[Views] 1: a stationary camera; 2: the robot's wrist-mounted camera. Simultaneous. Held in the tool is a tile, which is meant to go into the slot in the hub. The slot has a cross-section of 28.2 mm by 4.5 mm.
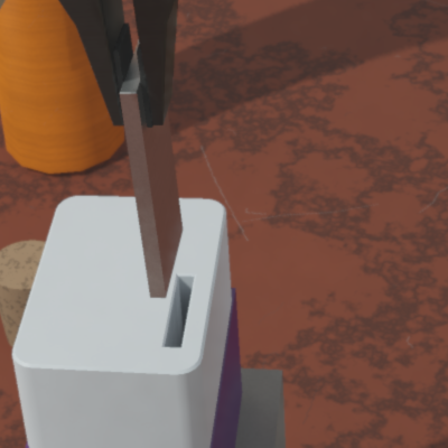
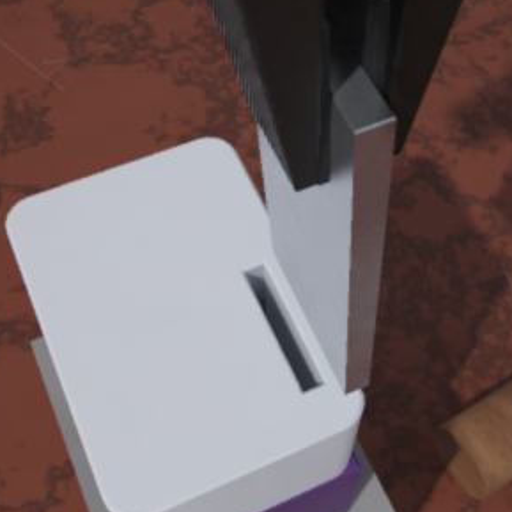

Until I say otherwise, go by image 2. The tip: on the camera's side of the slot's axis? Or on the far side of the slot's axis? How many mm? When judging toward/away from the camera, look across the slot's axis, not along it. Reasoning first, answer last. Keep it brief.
Image 2: tip at (318, 315), slot at (282, 324)
Image 1: tip at (167, 263), slot at (179, 309)
Let g be the gap along the axis, d the offset away from image 2's camera, and s the offset to the right in image 2
s ≈ 6.1 mm
In image 2 it looks 1.4 mm out along the axis: 0.44 g + 0.9 d - 0.04 s = 1.4
In image 1 it looks 11.6 mm out along the axis: 0.75 g + 0.52 d - 0.41 s = 11.6
Solving: g = 26.5 mm, d = -11.1 mm
=> Camera's side, 11.1 mm

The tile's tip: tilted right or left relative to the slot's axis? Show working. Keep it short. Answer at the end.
Tip at (318, 315)
30 mm back along its center line: (314, 202)
If it were straight, that would be at (328, 205)
The difference has a component of 14.2 px left
At about 8.16 px/mm, that's 14.2 / 8.16 = 1.7 mm
Its tail end leans asin(1.7 / 30) = 3° that way, so its tip points right
=> Right

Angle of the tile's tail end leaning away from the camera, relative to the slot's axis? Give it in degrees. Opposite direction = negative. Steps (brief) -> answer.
If it were straight, the tile would be seen about 27° from end-on
It's seen about 28° from end-on
Its tail end leans 28 - 27 = 1° away from the camera, so its tip points towards the camera
=> 1
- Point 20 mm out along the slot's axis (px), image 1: (174, 251)
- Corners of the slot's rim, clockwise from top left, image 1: (178, 274), (194, 274), (181, 346), (164, 345)
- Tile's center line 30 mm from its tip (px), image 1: (153, 163)
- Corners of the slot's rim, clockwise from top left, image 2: (243, 270), (263, 262), (325, 382), (303, 391)
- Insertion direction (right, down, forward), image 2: [-0.04, 0.45, 0.89]
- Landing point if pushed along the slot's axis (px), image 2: (312, 379)
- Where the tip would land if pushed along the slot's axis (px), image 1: (174, 342)

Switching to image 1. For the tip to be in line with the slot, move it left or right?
Right

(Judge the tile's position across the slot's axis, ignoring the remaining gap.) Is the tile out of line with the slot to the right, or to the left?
left

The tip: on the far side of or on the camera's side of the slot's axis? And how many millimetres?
Camera's side, 12.5 mm
